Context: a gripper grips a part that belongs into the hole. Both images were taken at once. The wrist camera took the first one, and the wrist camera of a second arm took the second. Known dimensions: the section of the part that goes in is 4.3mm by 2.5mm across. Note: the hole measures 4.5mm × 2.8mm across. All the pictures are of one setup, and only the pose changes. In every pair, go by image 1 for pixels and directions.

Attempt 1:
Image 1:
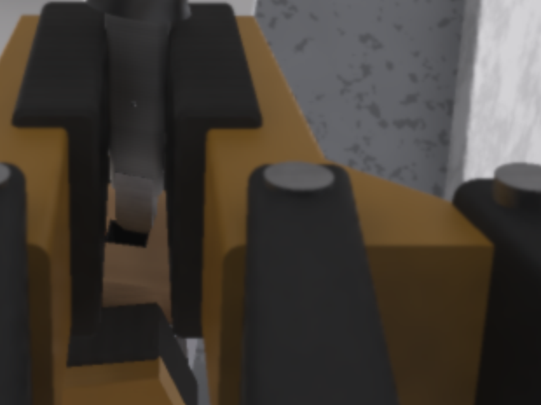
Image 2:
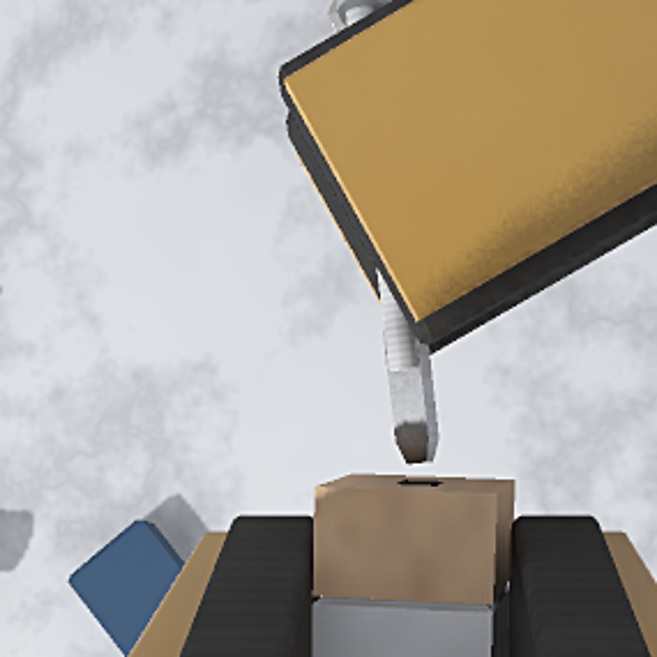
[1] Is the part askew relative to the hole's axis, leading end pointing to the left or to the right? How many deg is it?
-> 6° left
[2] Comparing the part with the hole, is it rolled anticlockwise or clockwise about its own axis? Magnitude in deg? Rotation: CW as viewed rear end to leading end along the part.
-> 3° clockwise
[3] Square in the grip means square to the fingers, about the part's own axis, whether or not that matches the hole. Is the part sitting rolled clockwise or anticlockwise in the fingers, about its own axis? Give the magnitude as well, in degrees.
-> 14° clockwise
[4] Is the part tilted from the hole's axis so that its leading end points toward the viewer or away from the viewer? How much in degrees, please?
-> 7° toward
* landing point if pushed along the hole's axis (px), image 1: [137, 233]
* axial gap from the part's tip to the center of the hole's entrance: 1 mm

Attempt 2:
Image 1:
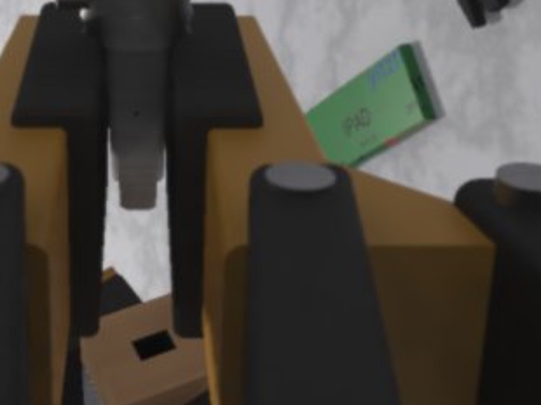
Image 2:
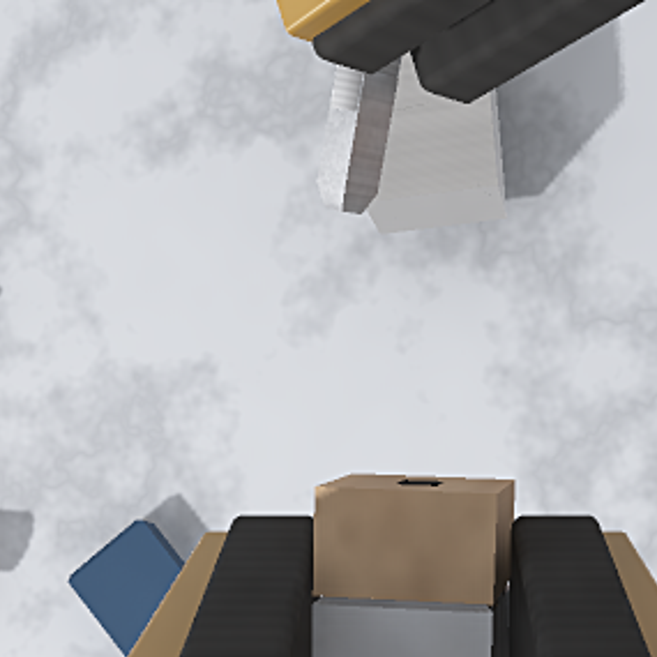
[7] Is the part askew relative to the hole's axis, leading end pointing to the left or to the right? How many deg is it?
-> 0°
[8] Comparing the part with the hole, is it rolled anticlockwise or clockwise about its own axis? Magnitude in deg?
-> 24° clockwise
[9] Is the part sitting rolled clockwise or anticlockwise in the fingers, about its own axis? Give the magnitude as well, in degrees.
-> 0°
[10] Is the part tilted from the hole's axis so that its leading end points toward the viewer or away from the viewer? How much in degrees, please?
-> 12° away
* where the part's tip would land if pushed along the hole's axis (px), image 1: [137, 305]
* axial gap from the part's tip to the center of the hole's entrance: 20 mm

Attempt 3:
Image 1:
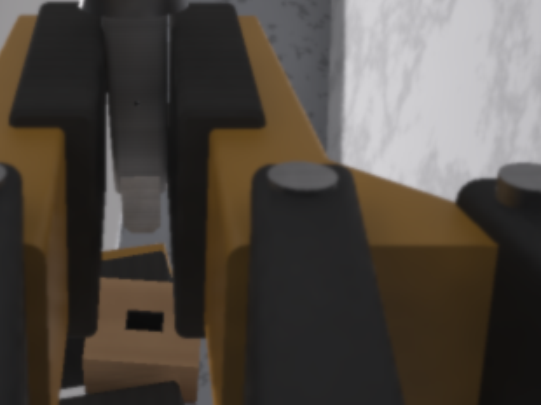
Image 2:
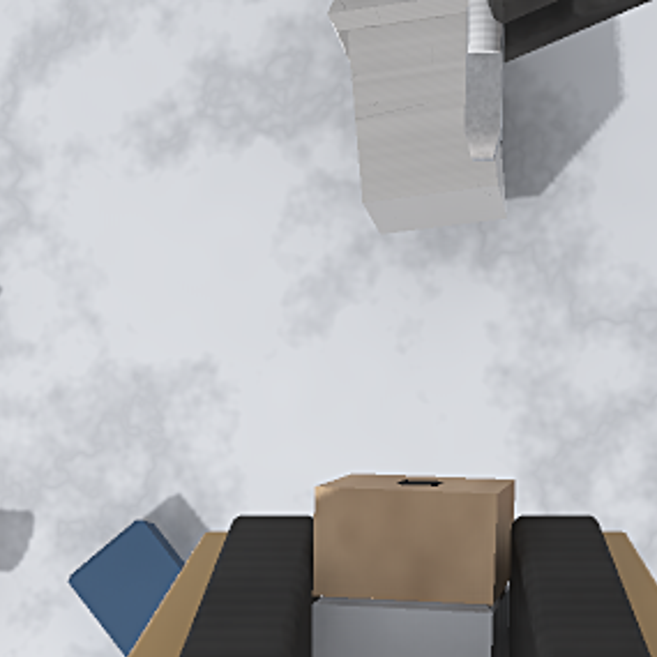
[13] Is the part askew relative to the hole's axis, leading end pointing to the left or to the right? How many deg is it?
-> 1° right
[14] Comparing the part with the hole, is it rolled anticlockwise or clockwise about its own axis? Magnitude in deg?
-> 4° anticlockwise
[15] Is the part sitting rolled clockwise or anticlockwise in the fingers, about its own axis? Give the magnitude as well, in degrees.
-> 1° clockwise
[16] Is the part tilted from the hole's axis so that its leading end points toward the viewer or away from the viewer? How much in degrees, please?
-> 1° toward
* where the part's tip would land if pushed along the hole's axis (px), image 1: [142, 345]
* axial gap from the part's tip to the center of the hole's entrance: 24 mm

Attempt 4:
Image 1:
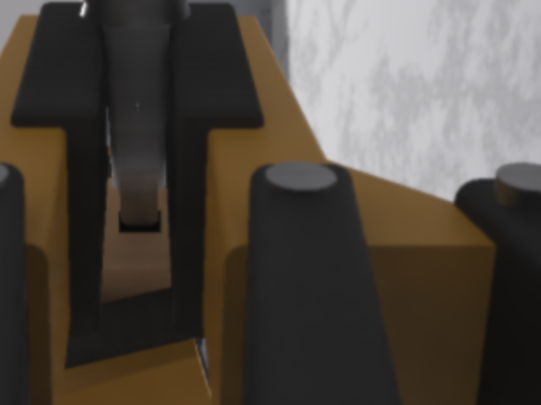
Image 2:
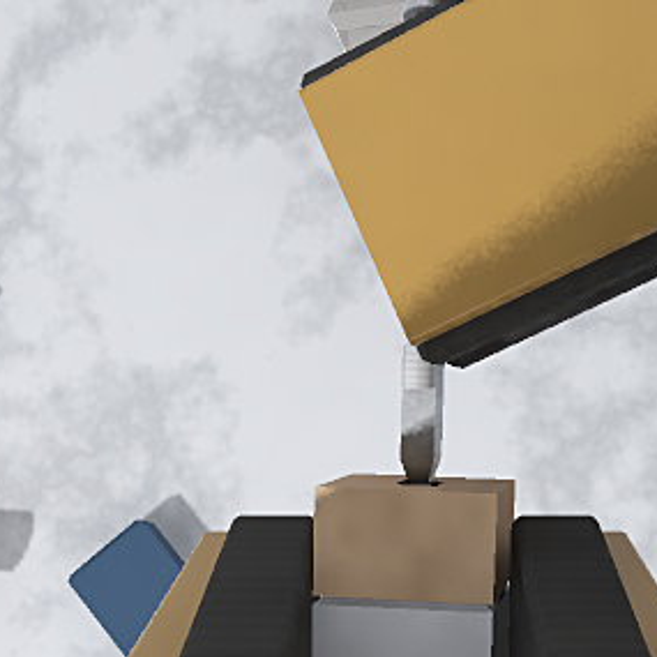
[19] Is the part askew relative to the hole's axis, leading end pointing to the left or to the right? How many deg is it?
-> 0°
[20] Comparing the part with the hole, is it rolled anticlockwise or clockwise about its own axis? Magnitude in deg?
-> 0°
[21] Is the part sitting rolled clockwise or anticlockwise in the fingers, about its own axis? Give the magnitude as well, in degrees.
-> 0°
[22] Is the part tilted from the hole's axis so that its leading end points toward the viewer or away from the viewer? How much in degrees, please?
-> 0°
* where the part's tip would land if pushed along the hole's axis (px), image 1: [139, 221]
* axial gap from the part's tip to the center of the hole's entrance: 0 mm

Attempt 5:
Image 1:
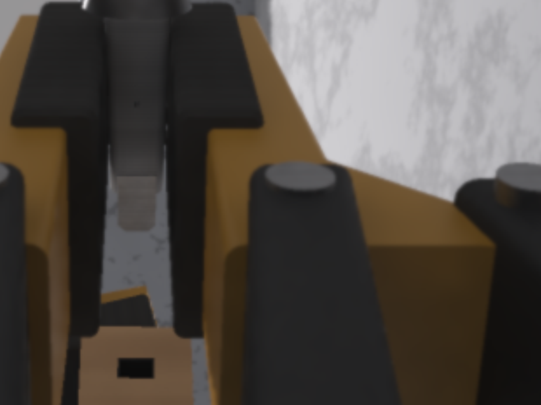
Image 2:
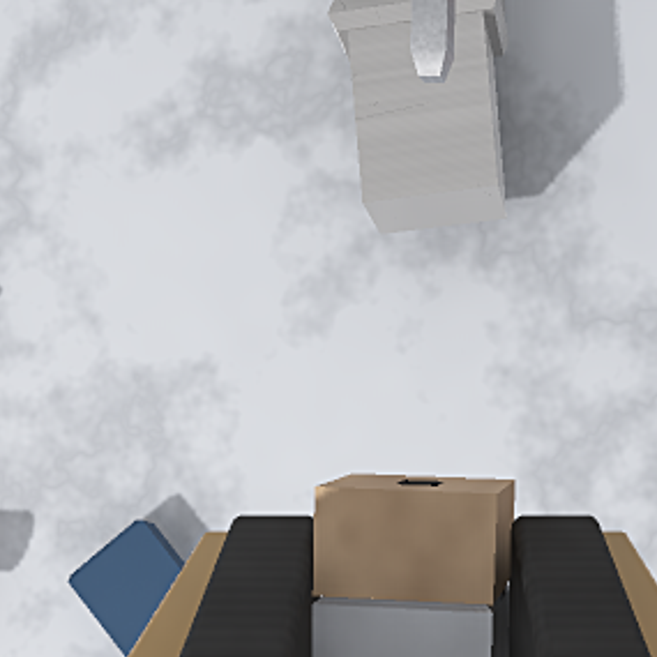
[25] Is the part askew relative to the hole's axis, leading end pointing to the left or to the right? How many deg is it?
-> 0°
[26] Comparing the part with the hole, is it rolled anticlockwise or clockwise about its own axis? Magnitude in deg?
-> 0°
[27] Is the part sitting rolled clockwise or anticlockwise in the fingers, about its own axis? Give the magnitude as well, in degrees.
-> 0°
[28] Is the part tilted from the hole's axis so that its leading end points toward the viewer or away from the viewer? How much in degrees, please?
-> 0°
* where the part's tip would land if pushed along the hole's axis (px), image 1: [136, 367]
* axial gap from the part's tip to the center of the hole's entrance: 29 mm

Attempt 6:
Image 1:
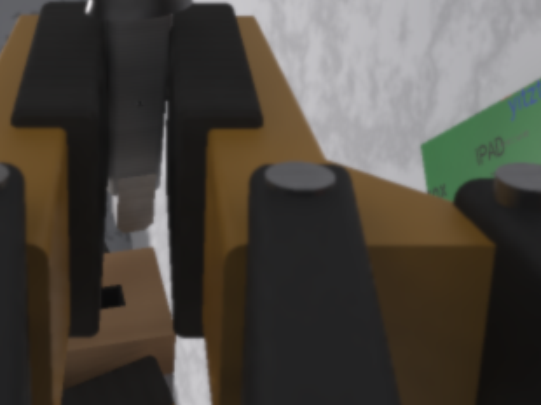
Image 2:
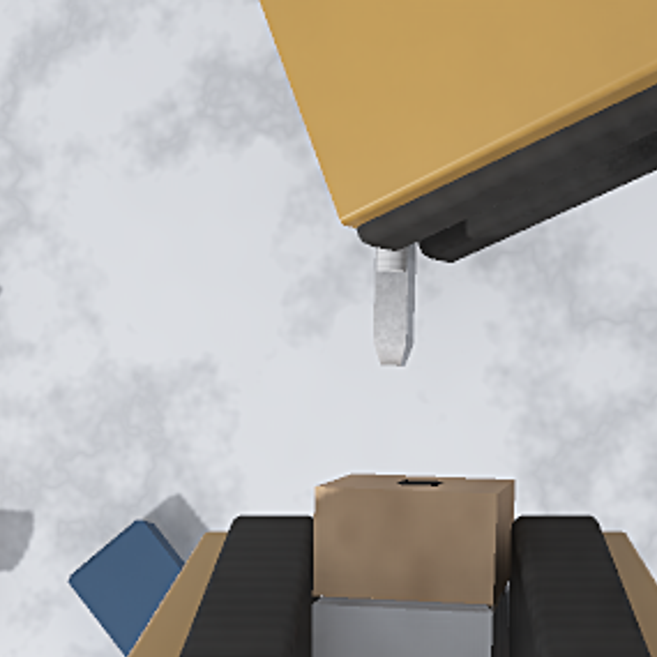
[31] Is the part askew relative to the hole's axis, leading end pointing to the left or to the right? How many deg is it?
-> 1° left
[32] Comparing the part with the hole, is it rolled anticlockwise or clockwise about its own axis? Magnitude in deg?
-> 1° anticlockwise
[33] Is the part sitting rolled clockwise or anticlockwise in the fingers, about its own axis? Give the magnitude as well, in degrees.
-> 12° anticlockwise
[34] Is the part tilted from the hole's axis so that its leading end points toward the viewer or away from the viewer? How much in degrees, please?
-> 0°
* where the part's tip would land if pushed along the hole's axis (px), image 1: [132, 273]
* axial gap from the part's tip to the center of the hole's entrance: 9 mm
